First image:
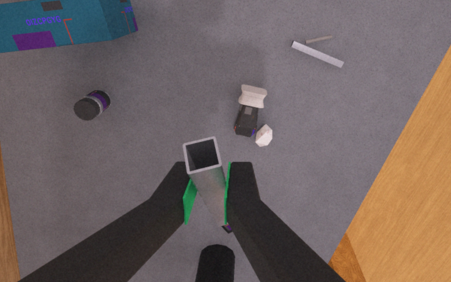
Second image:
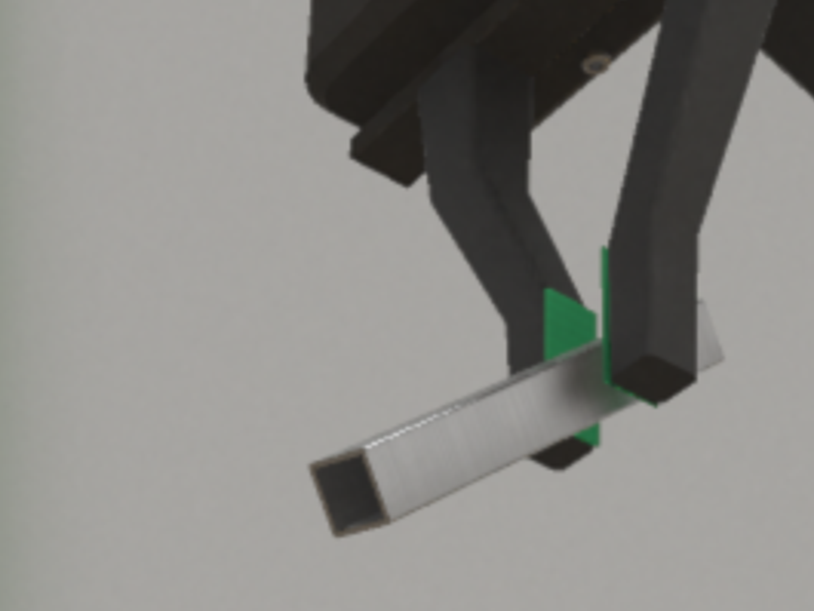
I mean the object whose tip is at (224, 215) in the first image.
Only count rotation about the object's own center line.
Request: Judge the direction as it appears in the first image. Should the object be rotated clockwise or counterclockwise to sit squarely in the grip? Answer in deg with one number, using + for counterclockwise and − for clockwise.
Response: -15.0

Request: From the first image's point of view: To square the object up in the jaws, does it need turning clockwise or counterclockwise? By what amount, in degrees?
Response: Clockwise, 15.0°
